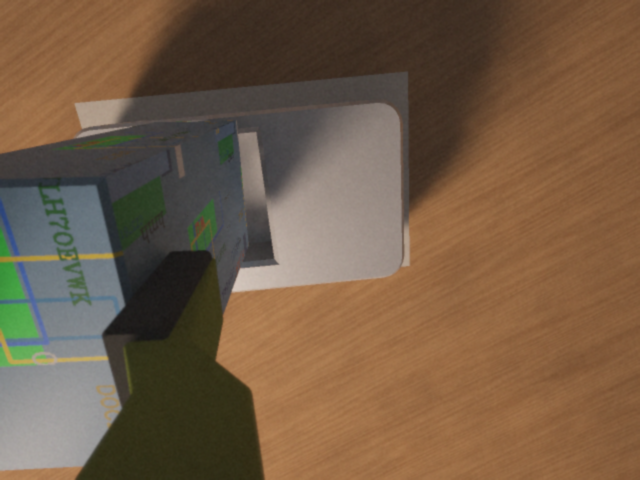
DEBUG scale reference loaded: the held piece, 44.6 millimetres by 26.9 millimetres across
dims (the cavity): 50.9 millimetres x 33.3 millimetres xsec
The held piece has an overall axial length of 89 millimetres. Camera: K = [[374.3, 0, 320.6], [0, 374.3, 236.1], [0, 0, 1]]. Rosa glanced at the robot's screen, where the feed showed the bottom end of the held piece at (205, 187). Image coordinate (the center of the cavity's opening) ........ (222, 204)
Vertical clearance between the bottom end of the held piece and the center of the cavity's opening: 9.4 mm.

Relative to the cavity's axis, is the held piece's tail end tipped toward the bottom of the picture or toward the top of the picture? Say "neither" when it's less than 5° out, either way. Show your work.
Tip at (205, 187)
50 mm back along its center line: (150, 239)
If it were straight, that would be at (149, 236)
The difference has a component of 3.0 px toward the bottom of the picture
At about 4.17 px/mm, that's 3.0 / 4.17 = 0.7 mm
Its tail end leans asin(0.7 / 50) = 1° that way, so its tip points toward the top of the picture
Final answer: neither

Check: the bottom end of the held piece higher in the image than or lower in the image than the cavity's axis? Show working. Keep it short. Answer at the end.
Tip at (205, 187), cavity at (222, 204)
Gap along the axis ≈ 9.4 mm
Pushed straight in, it lands at (211, 181)
Its miss has a component of 23.6 px toward the top of the picture
Scale that way ≈ 2.58 px/mm
Offset = 23.6 / 2.58 = 9.1 mm
Final answer: Higher

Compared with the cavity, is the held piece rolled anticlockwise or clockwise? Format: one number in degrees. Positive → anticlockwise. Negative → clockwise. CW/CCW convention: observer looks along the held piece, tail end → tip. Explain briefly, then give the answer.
Across its tip, its midline runs from (196, 123) to (212, 243)
Matched to the cavity, that would run from (192, 123) to (216, 243)
So it's rolled about 4° clockwise
Final answer: -4
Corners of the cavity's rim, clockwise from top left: (163, 141), (255, 132), (274, 260), (193, 268)
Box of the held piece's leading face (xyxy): [157, 122, 246, 244]
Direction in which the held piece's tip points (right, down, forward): [-0.04, -0.36, 0.93]
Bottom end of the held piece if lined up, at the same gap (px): (217, 211)
